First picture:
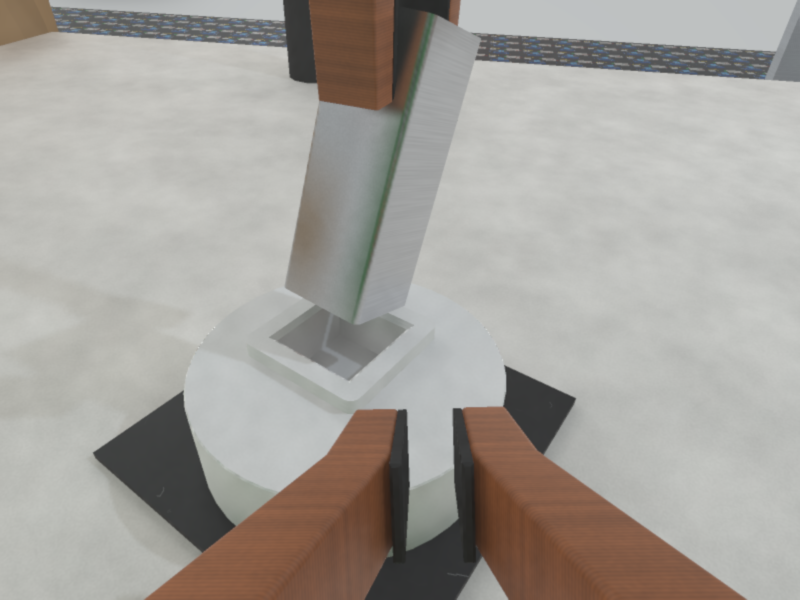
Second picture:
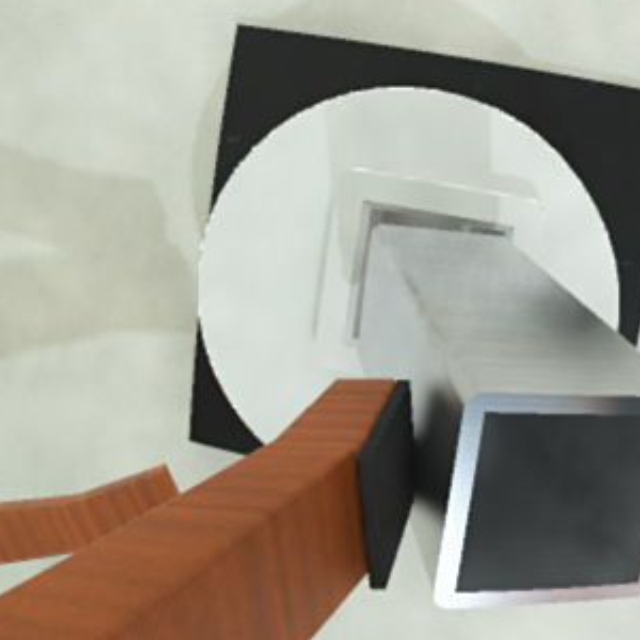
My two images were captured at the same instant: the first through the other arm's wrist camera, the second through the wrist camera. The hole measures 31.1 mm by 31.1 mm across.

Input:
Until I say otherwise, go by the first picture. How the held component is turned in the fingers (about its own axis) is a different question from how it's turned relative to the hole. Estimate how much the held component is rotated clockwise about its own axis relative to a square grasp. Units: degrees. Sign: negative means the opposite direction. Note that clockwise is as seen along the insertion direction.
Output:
12
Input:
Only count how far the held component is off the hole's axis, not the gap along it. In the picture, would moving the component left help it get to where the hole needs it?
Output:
Yes
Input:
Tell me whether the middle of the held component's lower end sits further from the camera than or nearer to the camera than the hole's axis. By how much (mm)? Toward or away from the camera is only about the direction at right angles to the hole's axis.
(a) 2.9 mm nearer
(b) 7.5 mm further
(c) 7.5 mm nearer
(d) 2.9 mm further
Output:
d
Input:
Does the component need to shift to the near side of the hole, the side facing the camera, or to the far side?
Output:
near
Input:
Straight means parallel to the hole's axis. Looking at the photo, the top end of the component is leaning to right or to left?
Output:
right
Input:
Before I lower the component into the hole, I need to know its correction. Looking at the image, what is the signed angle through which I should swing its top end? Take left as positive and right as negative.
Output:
14°
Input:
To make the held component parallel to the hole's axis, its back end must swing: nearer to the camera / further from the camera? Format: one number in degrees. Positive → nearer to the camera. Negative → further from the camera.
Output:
12
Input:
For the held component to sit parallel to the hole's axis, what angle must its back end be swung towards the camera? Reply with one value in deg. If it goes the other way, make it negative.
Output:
12
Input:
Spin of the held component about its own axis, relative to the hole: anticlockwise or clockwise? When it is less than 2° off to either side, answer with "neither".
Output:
neither
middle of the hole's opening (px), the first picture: x=342, y=331
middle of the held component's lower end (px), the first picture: x=346, y=295
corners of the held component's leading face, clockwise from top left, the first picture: x=281, y=286, x=339, y=271, x=407, y=304, x=355, y=326
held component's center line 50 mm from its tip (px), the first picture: x=383, y=142
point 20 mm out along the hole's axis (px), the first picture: x=340, y=282
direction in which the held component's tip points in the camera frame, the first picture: [-0.25, 0.89, 0.37]
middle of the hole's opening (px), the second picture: x=425, y=287
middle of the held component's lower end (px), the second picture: x=434, y=299
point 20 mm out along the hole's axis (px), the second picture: x=413, y=307
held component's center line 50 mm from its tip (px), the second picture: x=495, y=395
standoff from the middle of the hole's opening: 12.5 mm
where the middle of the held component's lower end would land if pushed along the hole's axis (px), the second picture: x=440, y=287
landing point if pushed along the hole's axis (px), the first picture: x=347, y=325
